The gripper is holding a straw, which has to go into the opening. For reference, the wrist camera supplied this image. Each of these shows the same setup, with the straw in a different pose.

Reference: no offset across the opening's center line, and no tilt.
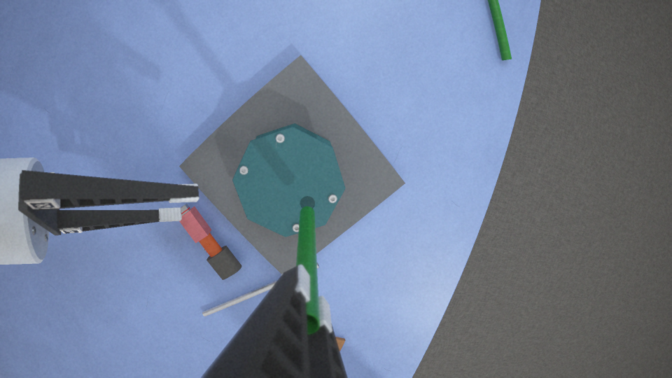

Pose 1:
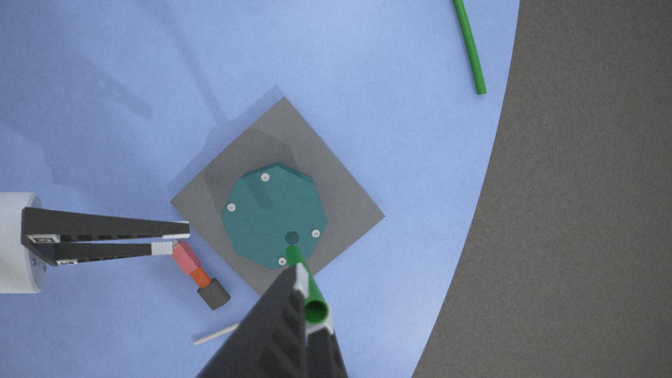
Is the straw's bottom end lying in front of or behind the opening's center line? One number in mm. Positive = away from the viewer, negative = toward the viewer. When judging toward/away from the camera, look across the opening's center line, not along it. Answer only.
0
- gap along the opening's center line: 30 mm

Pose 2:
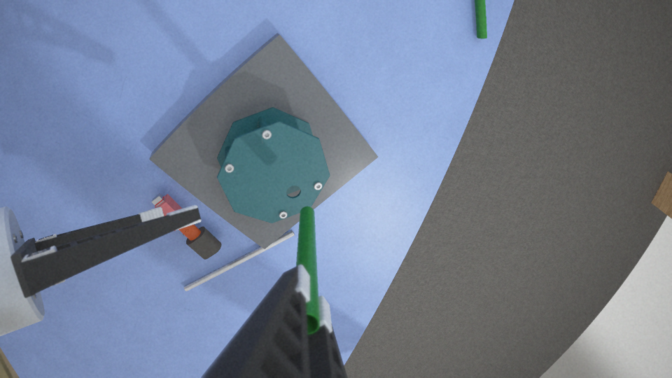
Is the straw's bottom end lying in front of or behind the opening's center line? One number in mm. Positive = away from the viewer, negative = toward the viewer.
0
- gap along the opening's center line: 30 mm

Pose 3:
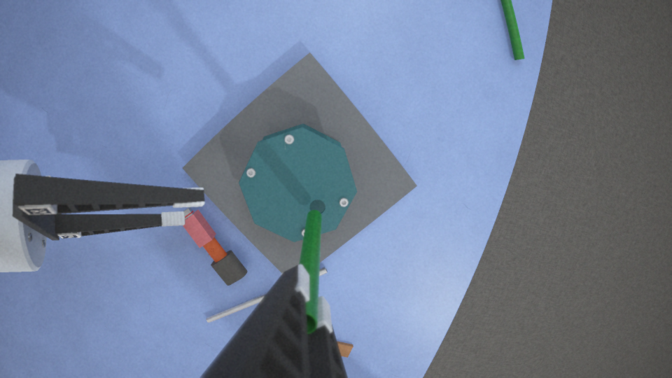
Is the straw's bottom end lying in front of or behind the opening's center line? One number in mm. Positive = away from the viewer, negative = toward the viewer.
3
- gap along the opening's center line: 11 mm

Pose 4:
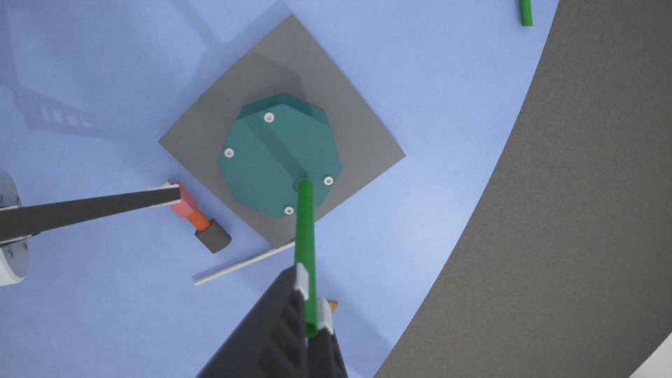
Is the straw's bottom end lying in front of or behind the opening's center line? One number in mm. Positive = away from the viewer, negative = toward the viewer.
-2
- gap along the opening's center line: 6 mm

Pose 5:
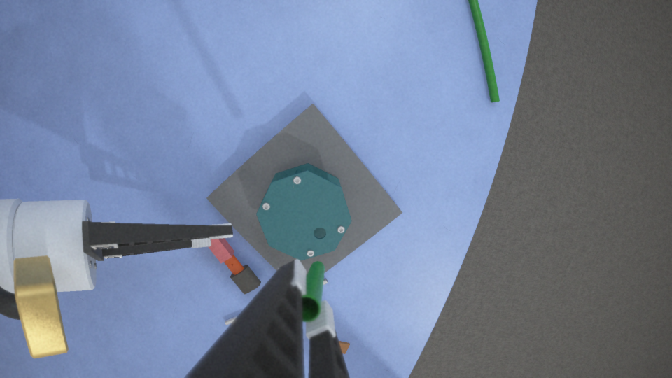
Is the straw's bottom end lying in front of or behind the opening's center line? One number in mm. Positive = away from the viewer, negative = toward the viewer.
-1
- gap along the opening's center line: 65 mm
